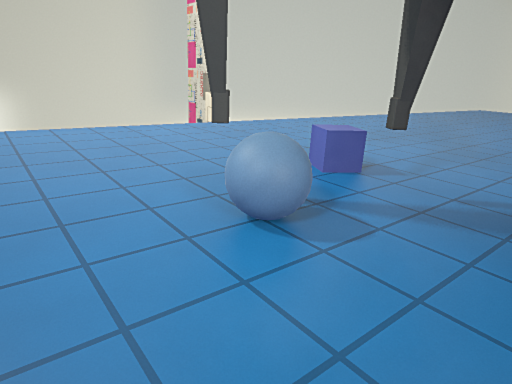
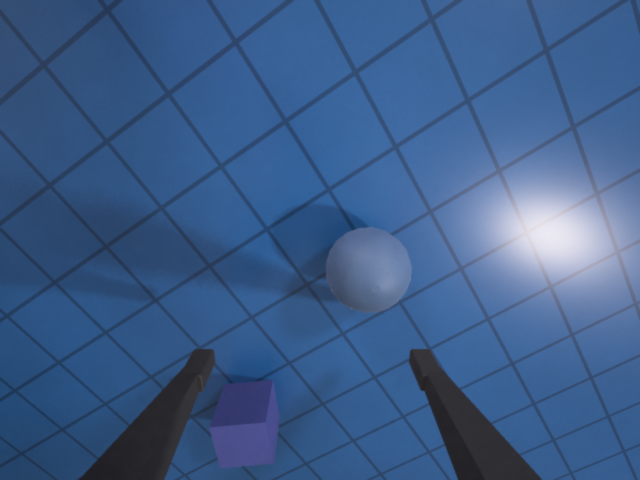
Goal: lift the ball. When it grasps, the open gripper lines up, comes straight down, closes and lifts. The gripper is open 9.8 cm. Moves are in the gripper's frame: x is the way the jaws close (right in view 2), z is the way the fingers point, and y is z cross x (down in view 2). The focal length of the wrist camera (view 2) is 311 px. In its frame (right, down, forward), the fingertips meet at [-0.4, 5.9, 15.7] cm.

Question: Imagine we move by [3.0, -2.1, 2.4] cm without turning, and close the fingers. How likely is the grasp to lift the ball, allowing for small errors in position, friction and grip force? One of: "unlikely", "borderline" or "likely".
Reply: borderline

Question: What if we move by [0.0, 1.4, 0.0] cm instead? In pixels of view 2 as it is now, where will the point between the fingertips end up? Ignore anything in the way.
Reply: [312, 378]

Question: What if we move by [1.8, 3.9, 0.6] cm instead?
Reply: [344, 406]
